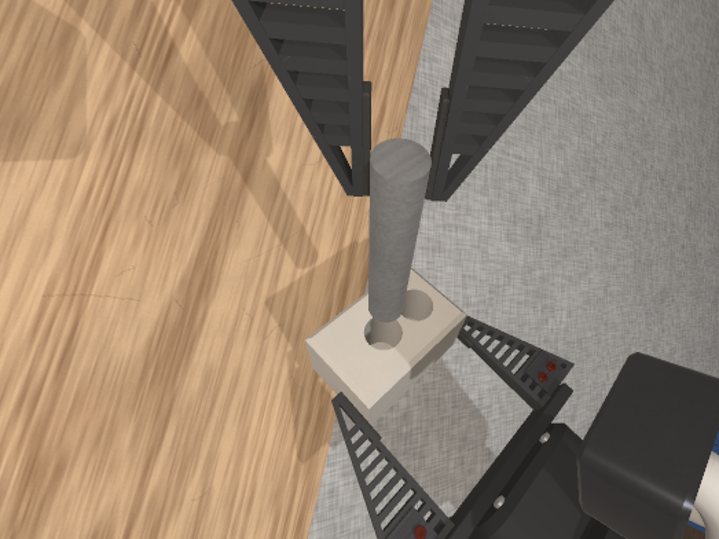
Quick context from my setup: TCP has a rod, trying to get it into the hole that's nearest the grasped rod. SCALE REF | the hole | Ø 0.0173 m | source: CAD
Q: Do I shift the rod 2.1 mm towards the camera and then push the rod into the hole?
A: Not yet. Tilt the rod's rear end 4° away from the camera, pivoting on its tip. Then make that move, and guide it straight in.
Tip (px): (385, 306)
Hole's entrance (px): (383, 332)
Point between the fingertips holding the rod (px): (397, 192)
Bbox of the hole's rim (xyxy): [363, 315, 402, 350]
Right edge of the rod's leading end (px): (403, 308)
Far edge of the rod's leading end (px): (387, 291)
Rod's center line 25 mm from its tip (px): (389, 274)
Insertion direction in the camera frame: [-0.09, 0.56, 0.82]
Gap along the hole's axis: 19.4 mm
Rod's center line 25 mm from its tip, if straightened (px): (389, 270)
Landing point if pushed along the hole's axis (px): (383, 328)
